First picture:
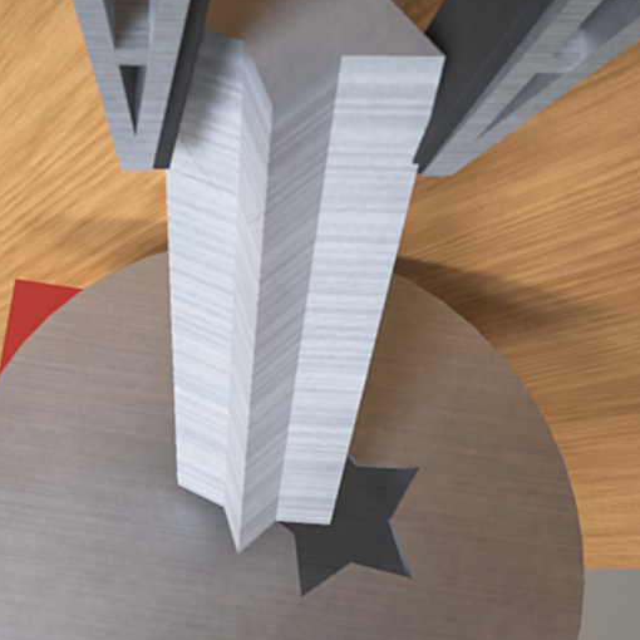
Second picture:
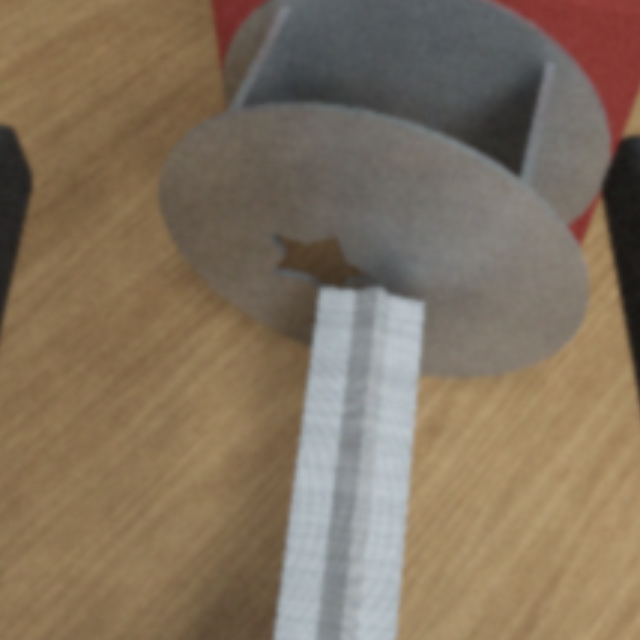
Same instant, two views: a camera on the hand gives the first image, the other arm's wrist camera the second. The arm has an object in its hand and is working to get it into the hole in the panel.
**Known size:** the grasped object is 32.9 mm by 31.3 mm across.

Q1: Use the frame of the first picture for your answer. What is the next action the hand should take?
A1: Tilt the object's back end 7 degrees right and 18 degrees toward the bottom of the picture, pivoting on its tip. Twist it 8 degrees clockwise, as seen from its back end. Move the object 18.7 mm right and 5.3 mm toward the bottom of the picture. Then guide it straight in.
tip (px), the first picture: (258, 482)
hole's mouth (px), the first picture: (339, 510)
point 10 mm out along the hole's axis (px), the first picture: (351, 504)
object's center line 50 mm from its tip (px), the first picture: (271, 354)
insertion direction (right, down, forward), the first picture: [-0.02, 0.26, 0.96]
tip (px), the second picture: (370, 299)
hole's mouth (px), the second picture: (318, 265)
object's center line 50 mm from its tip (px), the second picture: (352, 463)
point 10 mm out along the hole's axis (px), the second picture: (308, 291)
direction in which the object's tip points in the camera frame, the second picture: [0.12, -0.92, 0.39]
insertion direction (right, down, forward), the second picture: [0.29, -0.74, 0.61]
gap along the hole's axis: 5.8 mm
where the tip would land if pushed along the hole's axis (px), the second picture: (375, 284)
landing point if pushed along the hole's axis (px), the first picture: (253, 486)

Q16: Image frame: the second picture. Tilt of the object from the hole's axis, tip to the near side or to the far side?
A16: near side

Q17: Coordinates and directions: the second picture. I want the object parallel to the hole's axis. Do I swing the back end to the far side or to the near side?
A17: near side
